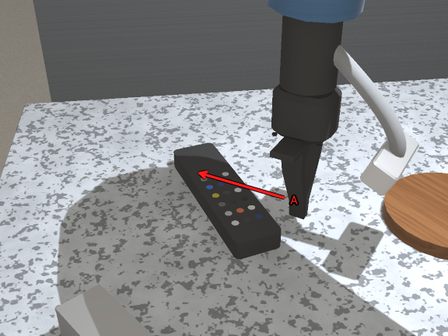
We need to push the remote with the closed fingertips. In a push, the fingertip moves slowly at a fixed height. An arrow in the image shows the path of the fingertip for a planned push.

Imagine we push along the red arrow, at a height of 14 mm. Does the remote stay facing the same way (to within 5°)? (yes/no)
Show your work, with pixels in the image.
The push goes from [283, 197] to [199, 173].
In the image, it goes mostly left.
The center of mass is at [222, 194].
The push's line passes above the center of mass.
Pushing left, above the center of mass, turns it counterclockwise.
Answer: no
